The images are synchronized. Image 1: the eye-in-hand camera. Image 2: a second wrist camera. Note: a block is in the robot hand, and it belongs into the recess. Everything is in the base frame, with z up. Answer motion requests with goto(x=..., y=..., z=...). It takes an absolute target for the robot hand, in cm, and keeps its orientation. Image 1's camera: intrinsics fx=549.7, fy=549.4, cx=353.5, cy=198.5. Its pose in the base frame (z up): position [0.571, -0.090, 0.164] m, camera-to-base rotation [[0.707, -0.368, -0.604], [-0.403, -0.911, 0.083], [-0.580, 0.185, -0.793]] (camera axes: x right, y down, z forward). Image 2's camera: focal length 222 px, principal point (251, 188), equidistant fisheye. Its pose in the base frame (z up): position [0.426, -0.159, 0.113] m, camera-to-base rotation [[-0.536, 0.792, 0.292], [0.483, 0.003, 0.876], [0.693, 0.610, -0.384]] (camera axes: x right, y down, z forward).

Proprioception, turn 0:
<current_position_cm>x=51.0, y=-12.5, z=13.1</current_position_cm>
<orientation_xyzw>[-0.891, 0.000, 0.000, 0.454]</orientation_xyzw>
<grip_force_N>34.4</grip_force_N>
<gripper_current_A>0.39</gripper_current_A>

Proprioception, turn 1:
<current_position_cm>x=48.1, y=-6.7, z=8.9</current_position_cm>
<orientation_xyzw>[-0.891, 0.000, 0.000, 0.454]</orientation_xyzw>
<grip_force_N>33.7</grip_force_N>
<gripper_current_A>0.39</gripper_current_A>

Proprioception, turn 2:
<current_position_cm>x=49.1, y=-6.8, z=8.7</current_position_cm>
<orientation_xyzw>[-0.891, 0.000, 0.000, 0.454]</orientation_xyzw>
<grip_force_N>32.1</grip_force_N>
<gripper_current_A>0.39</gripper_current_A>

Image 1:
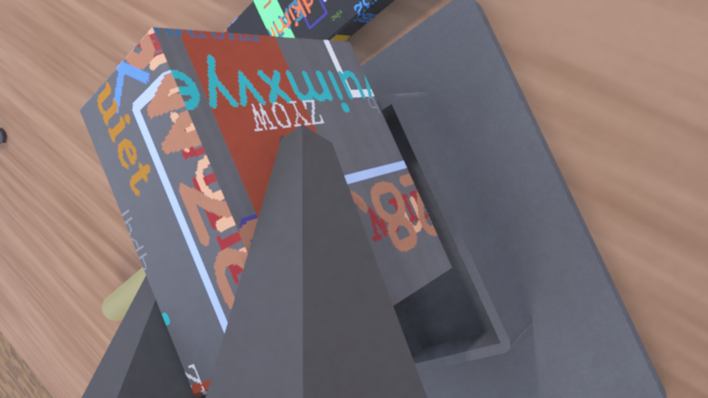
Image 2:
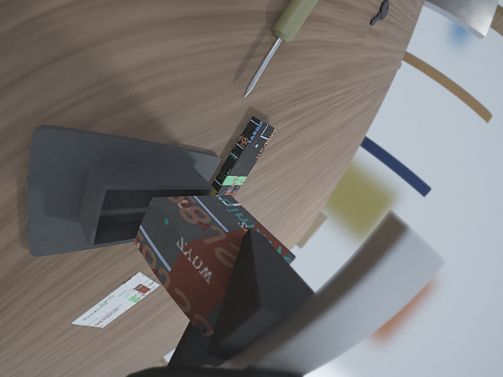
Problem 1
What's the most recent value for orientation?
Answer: [-0.891, 0.000, 0.000, 0.454]

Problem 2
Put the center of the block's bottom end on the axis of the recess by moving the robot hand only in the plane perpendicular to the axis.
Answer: goto(x=49.1, y=-8.7, z=8.7)

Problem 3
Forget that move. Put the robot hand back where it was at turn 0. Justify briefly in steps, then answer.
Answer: Now at x=49.1, y=-6.8, z=8.7
Move by x=1.9, y=-5.7, z=4.4
x: 49.1 + 1.9 = 51.0
y: -6.8 - 5.7 = -12.5
z: 8.7 + 4.4 = 13.1
Answer: goto(x=51.0, y=-12.5, z=13.1)
